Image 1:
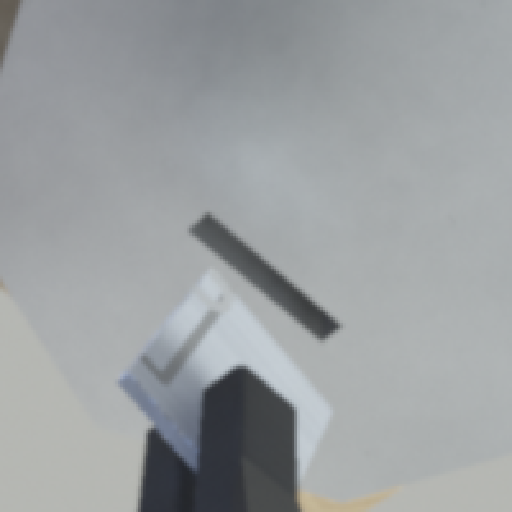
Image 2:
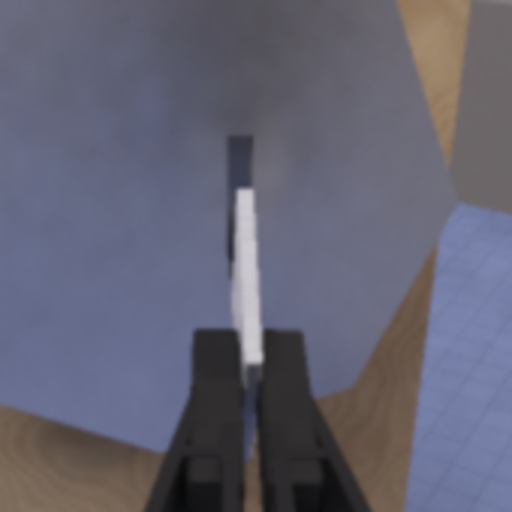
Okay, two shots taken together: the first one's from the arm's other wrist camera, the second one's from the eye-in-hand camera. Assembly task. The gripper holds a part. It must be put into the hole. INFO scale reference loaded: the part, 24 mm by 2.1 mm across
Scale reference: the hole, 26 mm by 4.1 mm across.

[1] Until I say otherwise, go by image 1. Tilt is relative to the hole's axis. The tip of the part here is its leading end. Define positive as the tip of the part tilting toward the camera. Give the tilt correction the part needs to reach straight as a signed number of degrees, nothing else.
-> 13
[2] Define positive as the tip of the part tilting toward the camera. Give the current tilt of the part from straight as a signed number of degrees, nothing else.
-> -13
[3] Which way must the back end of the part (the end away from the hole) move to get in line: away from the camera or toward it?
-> Away from the camera
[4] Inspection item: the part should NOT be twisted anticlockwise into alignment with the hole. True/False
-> False
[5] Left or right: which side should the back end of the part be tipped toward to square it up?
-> Right
